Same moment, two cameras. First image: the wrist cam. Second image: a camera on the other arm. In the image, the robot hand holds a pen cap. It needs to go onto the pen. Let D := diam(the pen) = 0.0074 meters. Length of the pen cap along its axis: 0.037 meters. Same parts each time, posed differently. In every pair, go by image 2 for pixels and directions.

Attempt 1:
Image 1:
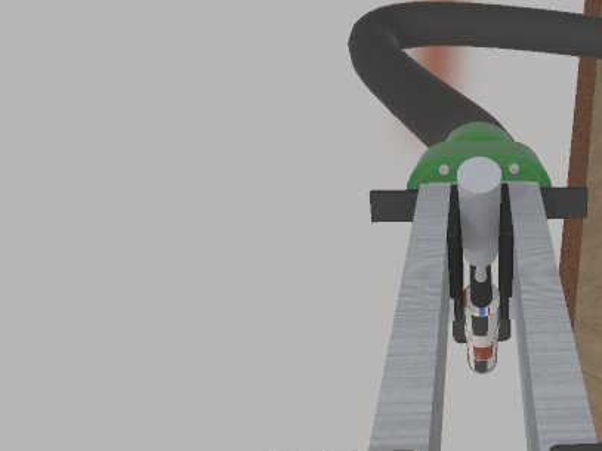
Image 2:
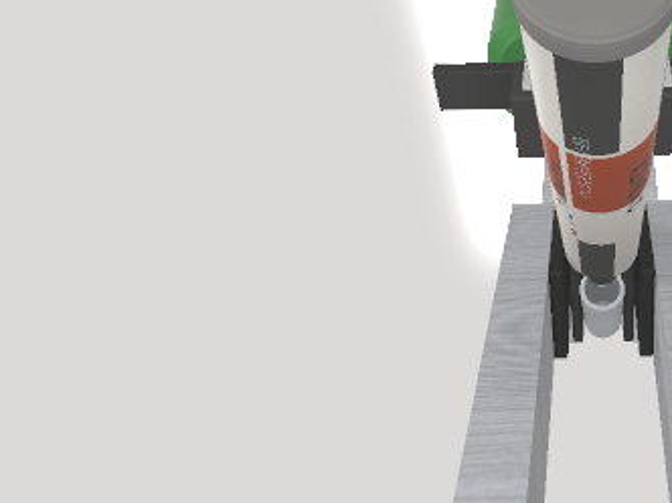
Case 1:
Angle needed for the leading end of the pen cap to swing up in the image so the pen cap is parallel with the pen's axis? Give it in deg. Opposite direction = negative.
0
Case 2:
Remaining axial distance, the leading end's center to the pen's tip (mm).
5.8 mm

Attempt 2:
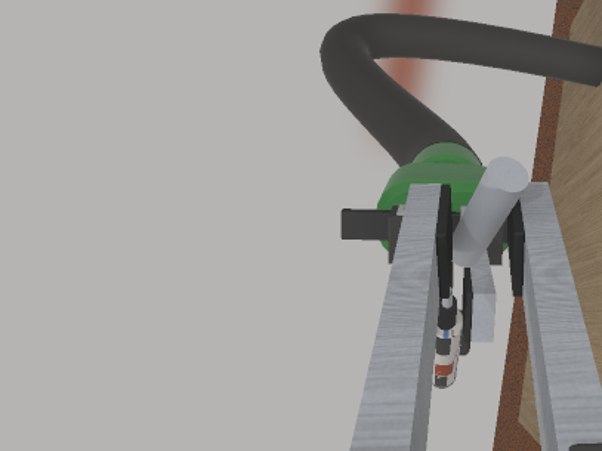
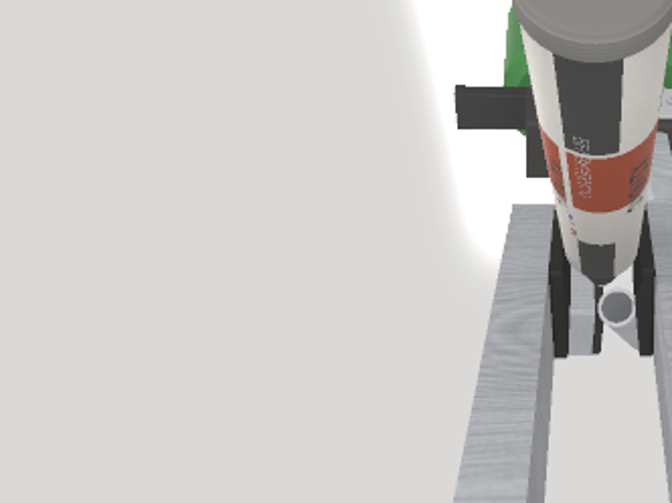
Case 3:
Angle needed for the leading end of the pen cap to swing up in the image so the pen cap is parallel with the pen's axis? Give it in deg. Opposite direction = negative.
-1
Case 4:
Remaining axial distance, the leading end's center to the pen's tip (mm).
25.5 mm

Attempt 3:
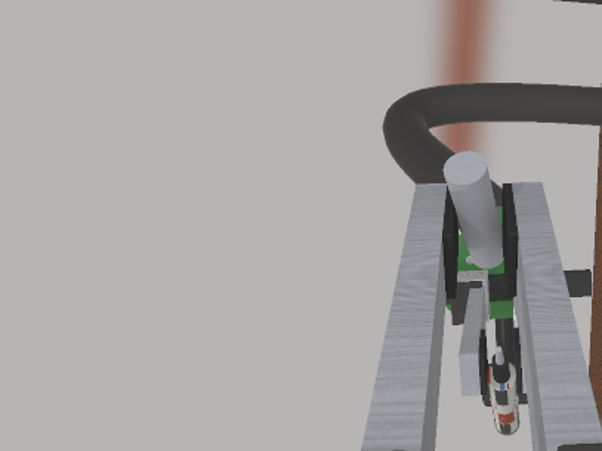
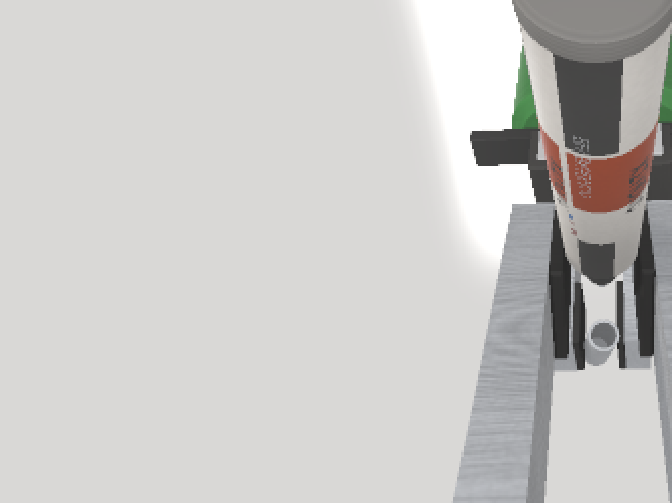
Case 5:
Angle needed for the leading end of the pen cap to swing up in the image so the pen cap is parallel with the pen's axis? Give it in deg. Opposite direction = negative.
1
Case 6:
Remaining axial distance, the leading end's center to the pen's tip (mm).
68.6 mm

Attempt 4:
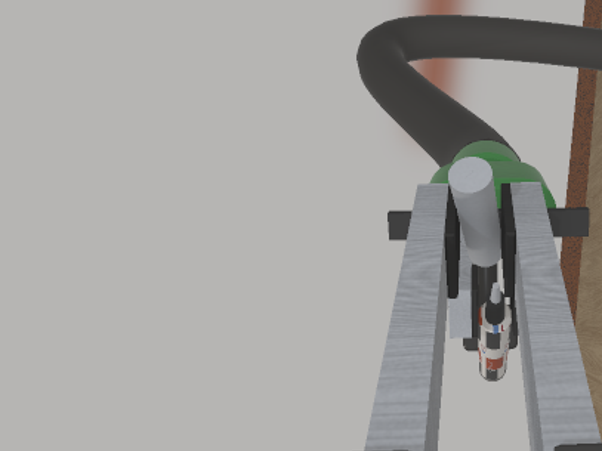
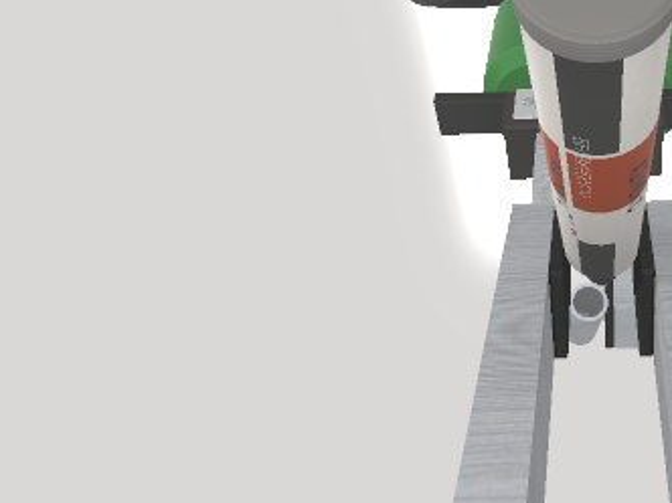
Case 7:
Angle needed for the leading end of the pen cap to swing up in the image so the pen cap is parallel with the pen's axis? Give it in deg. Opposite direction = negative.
0
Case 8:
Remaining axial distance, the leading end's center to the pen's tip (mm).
28.2 mm
